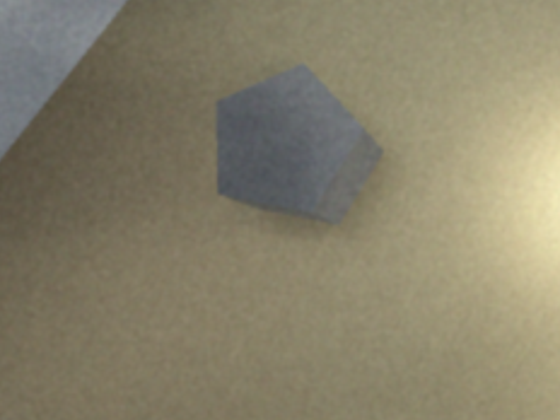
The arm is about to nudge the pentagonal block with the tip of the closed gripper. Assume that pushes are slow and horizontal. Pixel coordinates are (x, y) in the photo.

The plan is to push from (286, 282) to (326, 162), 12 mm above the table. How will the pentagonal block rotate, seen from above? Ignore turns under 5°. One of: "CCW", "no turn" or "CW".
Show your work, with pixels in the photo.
In the photo, it goes mostly up.
The center of mass is at (298, 150). Projected to the push's height, it's at (303, 153).
The push's line passes right of the center of mass.
Pushing up, right of the center of mass, turns it counterclockwise.
Answer: CCW
